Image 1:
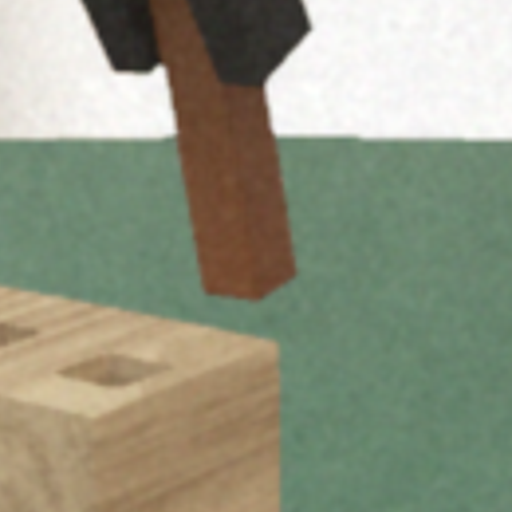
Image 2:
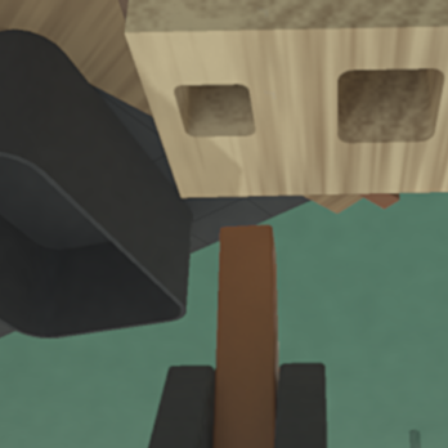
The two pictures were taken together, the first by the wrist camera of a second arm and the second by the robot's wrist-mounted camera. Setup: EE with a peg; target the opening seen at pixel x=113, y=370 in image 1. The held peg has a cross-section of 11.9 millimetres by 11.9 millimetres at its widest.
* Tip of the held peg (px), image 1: (250, 286)
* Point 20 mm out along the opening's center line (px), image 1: (107, 241)
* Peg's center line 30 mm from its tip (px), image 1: (221, 113)
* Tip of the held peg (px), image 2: (248, 241)
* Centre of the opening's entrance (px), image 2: (216, 111)
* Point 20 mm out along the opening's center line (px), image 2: (210, 201)
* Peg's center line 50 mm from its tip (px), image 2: (248, 437)
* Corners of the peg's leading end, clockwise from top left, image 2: (222, 227), (269, 224), (273, 254), (229, 257)
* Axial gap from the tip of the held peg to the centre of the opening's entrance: 4.5 mm
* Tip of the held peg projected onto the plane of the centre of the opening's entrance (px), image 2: (249, 224)
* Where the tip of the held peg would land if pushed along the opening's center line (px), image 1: (251, 312)
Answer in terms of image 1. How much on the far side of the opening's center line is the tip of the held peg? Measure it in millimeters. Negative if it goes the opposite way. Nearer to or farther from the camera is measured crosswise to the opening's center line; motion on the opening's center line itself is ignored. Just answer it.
30.2
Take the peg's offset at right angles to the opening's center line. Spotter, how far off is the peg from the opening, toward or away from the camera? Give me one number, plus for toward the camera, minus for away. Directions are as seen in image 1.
-30.2 mm
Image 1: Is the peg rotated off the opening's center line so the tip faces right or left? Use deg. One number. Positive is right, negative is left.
8
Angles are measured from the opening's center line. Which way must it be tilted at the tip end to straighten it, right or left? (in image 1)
left
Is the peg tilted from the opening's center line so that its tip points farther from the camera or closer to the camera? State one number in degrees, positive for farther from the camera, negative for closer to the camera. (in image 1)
6
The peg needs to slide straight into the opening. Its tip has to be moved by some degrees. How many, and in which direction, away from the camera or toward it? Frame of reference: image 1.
6 degrees, toward the camera.
